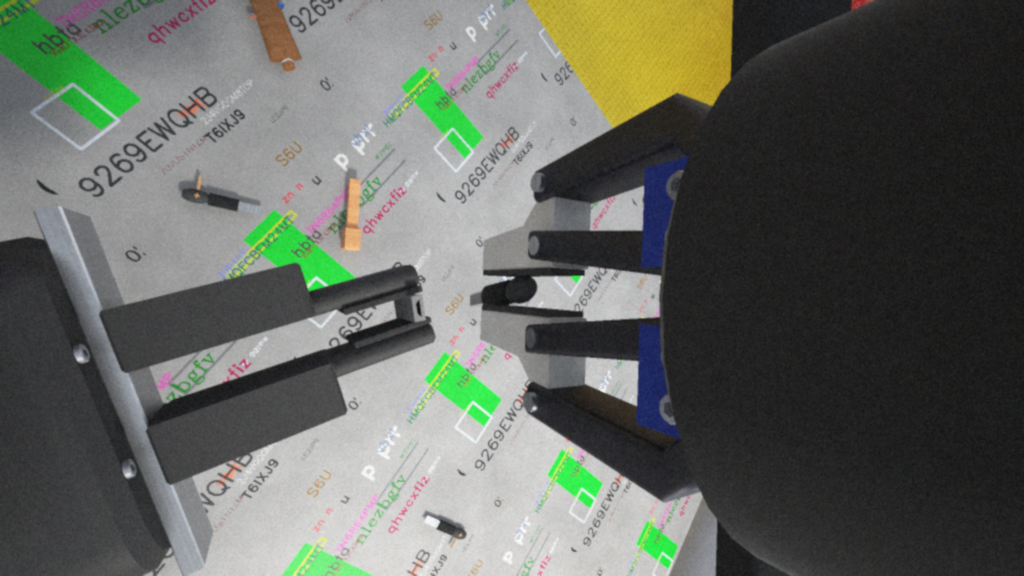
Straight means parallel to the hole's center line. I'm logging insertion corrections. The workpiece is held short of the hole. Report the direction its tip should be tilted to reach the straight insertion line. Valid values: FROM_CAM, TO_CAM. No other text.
TO_CAM
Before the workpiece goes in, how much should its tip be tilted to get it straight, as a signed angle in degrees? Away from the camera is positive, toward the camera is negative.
-2.3°
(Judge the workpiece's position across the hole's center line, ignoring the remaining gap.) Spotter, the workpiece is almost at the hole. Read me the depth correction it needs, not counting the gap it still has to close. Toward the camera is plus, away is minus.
+12.2 mm
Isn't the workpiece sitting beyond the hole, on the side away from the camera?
Yes
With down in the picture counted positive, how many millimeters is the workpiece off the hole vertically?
-4.8 mm
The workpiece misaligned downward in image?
No
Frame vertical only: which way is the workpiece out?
Toward the top
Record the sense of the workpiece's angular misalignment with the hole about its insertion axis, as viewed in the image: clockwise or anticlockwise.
clockwise
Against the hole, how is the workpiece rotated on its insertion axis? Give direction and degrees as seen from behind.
Clockwise 11.0°
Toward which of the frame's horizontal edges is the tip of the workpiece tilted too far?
Toward the bottom edge
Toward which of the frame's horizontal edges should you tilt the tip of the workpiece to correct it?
Toward the top edge
